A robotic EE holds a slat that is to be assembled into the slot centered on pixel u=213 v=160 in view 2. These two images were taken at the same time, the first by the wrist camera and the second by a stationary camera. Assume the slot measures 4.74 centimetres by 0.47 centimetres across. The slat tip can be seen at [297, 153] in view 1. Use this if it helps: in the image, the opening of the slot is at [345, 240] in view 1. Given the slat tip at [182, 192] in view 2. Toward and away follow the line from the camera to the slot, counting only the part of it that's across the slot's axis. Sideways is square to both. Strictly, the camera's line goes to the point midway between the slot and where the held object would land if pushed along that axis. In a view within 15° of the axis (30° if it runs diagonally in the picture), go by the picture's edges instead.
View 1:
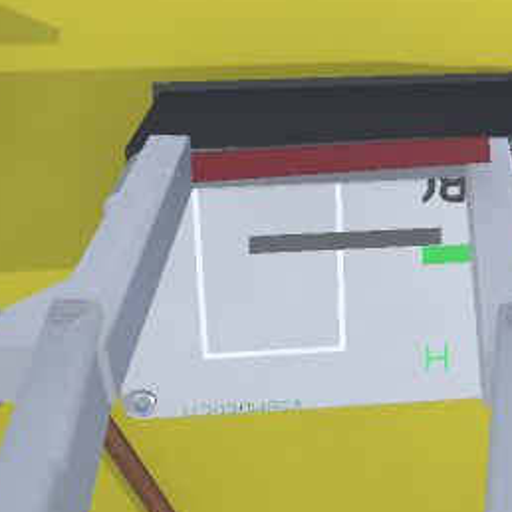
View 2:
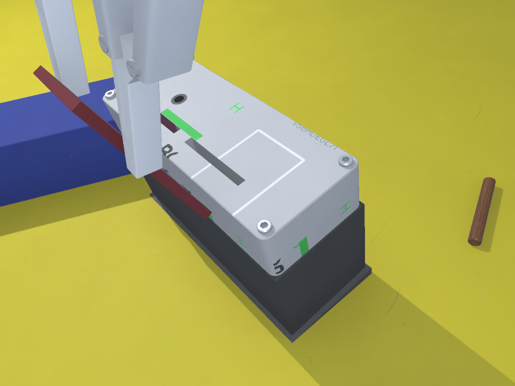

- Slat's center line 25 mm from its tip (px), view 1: [309, 155]
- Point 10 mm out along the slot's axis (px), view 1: [347, 257]
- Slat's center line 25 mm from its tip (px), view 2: [147, 163]
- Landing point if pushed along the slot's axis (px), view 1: [297, 147]
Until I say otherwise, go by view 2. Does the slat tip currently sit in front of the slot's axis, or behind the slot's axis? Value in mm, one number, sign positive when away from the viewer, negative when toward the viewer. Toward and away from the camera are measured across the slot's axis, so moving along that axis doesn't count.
-18.2
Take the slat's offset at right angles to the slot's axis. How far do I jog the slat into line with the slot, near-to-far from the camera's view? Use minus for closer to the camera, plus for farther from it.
+18.2 mm
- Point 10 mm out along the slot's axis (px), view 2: [207, 145]
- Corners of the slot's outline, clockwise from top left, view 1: [247, 236], [441, 227], [441, 244], [248, 253]
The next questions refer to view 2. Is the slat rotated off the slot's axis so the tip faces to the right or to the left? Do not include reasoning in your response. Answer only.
Right
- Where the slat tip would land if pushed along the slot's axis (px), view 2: [185, 199]
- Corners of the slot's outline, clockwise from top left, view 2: [184, 142], [191, 137], [245, 180], [237, 185]
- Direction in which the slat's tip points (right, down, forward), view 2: [0.47, 0.50, 0.73]
